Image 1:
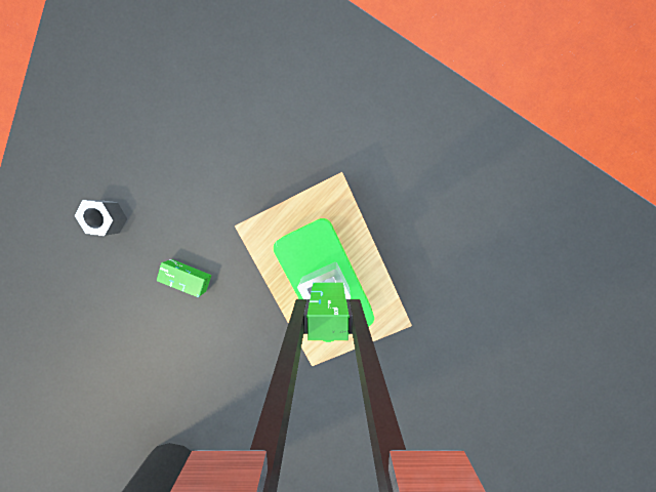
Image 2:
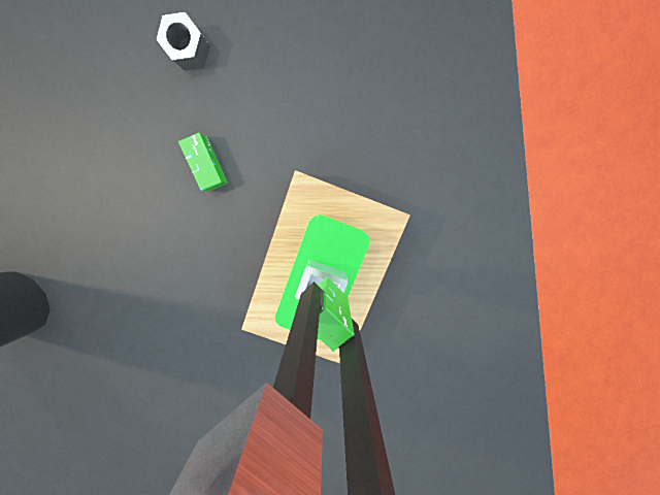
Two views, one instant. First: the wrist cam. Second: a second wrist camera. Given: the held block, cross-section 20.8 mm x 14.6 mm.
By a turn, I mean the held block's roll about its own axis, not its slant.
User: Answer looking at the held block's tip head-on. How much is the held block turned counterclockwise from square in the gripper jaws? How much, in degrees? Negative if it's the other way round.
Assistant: 0

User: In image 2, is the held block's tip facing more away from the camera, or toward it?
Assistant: away
